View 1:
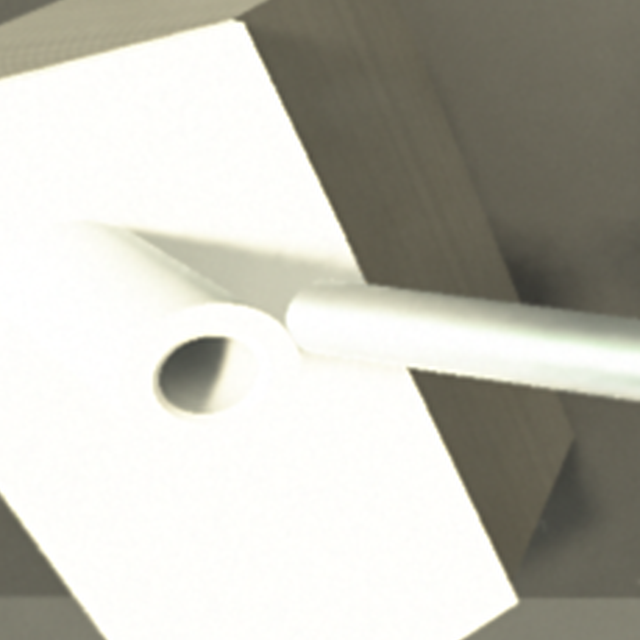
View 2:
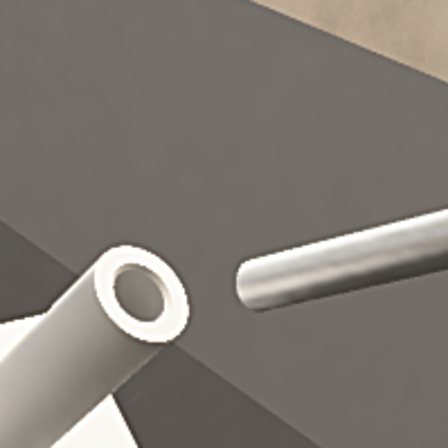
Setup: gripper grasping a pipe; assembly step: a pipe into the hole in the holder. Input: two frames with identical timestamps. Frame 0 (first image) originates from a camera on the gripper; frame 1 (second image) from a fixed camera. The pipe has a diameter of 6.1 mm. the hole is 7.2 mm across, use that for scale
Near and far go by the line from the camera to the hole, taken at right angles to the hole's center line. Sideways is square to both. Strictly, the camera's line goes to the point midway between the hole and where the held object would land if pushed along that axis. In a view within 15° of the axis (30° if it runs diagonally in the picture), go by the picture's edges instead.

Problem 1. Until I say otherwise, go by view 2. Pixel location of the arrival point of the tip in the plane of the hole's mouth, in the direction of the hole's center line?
(202, 333)
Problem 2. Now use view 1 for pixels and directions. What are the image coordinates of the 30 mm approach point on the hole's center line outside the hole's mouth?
(365, 488)
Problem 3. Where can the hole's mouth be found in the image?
(213, 376)
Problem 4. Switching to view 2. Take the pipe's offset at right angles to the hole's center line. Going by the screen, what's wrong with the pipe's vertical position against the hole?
It's low
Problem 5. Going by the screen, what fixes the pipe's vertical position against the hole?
Bring it higher
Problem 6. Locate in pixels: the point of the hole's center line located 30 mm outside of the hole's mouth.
(286, 156)
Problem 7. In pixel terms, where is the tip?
(256, 285)
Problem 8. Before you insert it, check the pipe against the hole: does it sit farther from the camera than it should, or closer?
Farther
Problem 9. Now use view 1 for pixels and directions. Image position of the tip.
(323, 316)
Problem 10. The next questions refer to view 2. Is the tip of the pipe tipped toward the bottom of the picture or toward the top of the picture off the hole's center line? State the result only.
Up
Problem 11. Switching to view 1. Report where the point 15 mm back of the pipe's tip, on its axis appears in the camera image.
(471, 336)
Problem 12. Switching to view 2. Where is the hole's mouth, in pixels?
(141, 293)
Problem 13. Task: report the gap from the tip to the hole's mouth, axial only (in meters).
0.0116
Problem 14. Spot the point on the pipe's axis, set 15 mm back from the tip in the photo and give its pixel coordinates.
(345, 264)
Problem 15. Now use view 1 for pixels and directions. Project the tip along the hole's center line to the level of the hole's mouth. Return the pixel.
(268, 284)
